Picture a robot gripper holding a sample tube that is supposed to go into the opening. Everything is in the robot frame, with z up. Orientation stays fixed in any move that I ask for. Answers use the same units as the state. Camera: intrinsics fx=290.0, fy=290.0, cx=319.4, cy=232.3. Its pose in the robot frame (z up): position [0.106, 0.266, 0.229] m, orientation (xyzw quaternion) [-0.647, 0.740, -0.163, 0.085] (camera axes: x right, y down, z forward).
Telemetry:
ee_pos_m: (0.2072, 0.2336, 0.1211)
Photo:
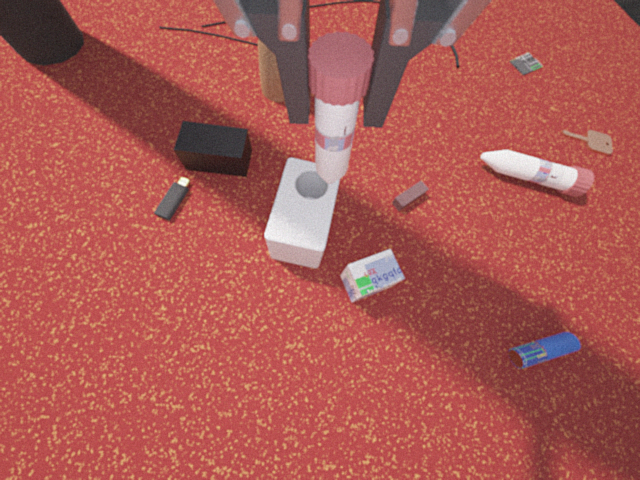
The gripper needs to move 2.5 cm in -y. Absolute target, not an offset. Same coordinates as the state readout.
(0.2072, 0.2086, 0.1211)

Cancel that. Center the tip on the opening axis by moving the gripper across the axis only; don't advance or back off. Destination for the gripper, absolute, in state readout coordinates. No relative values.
(0.2093, 0.2460, 0.1211)
